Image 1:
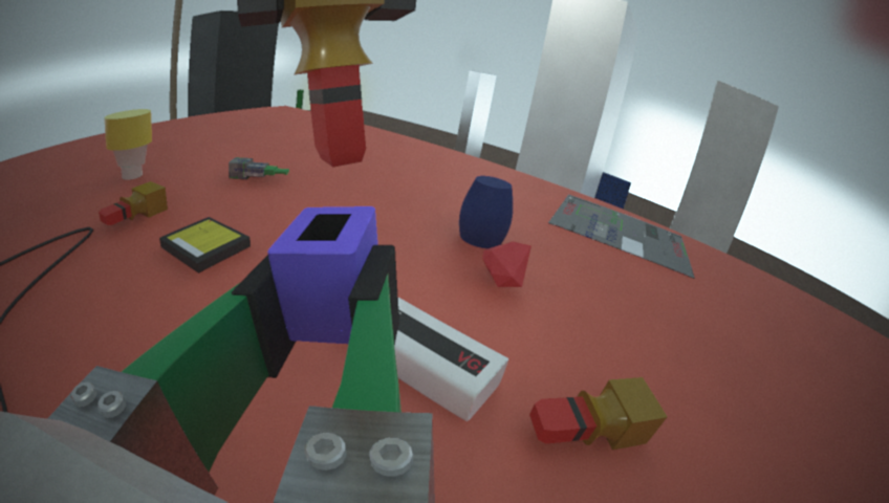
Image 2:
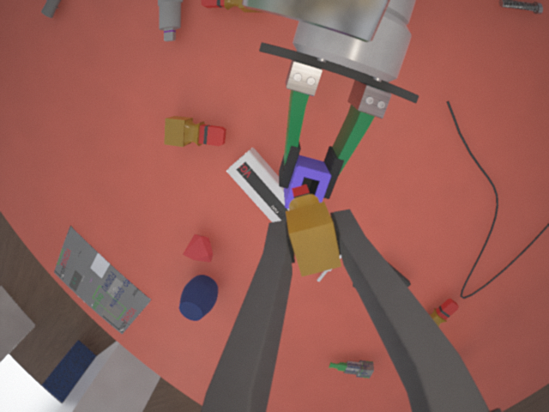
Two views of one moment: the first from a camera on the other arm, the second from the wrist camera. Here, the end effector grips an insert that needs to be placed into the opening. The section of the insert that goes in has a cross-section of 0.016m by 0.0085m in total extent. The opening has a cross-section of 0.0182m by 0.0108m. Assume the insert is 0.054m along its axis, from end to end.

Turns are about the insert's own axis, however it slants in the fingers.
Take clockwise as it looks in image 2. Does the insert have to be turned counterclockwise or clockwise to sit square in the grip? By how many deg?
4° clockwise
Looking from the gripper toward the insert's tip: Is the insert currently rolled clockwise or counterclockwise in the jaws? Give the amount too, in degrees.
4° counterclockwise
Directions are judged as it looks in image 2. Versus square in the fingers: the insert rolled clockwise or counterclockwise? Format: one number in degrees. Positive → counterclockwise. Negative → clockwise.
4
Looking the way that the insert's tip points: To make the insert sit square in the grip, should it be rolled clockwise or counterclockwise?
Clockwise
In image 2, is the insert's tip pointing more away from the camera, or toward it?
Away
